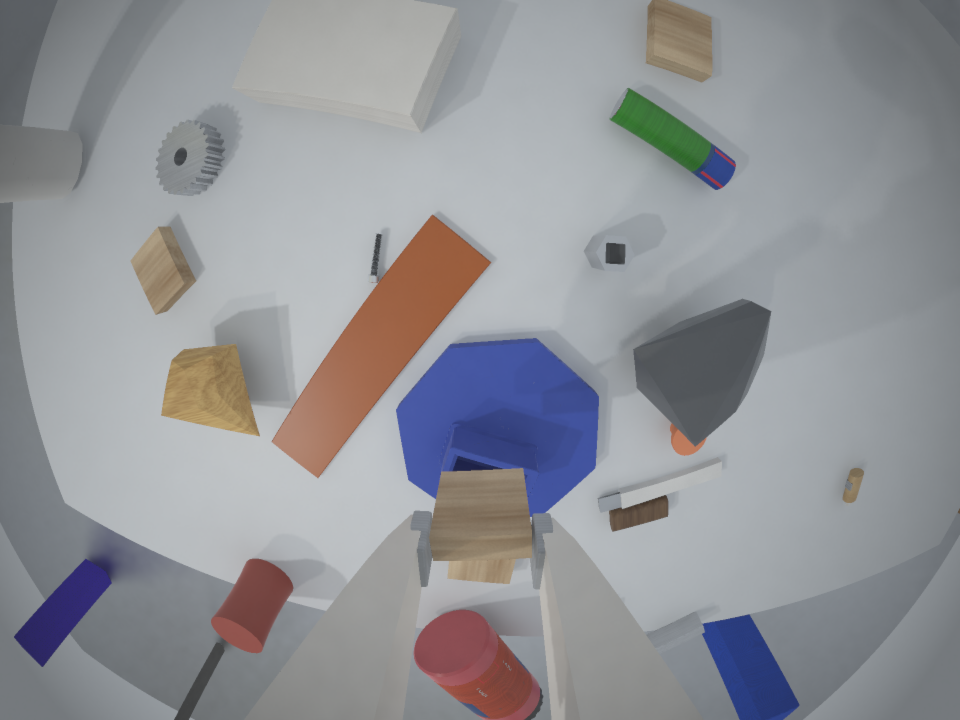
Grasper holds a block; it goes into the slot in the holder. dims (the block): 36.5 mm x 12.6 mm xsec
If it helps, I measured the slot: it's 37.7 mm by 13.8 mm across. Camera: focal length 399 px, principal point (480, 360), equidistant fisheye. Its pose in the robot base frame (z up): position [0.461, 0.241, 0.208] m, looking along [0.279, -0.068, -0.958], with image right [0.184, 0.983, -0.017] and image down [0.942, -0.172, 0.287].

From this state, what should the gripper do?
Roll the block 22 degrees clockwise, as seen from its back end. Move the block 2.9 mm right and 12.5 mm farther from the camera. Then slide it straight in.
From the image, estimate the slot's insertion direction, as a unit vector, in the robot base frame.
[0.00, 0.00, -1.00]
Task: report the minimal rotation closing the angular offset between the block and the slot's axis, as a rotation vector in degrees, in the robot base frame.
[0, 0, 0]
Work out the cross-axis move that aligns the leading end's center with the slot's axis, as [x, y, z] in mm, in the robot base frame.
[12.8, 0.6, 0.0]
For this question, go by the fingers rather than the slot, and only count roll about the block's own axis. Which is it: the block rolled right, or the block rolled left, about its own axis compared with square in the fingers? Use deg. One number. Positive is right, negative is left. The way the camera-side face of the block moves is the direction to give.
-5
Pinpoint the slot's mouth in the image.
(488, 478)
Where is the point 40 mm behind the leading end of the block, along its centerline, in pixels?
(481, 541)
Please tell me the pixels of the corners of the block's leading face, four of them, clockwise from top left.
(441, 471), (523, 467), (523, 490), (444, 494)
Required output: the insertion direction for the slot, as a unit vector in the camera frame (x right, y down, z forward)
[0.02, -0.29, 0.96]
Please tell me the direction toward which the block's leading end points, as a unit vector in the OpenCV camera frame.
[0.02, -0.29, 0.96]
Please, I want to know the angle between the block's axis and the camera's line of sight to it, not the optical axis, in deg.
34 degrees
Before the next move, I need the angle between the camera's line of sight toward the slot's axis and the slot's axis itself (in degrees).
34 degrees
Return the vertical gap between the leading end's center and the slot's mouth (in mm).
21.3 mm
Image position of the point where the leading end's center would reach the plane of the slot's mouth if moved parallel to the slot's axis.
(483, 457)
